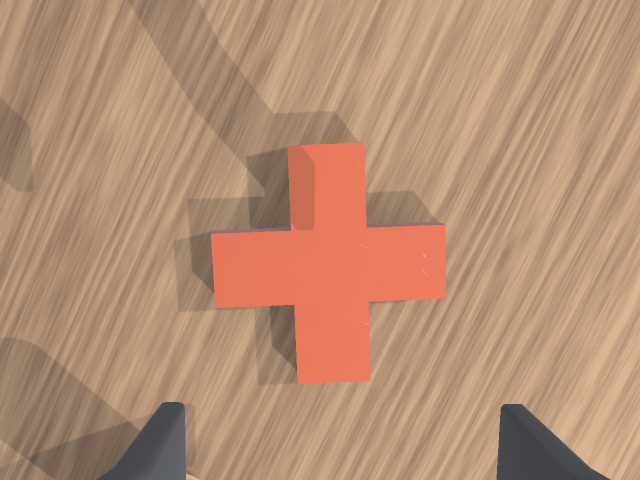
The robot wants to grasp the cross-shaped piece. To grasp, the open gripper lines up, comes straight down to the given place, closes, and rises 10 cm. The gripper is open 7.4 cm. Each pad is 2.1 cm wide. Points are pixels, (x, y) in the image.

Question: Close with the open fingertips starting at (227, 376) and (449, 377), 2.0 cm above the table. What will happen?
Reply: The fingers miss it, and close on air.
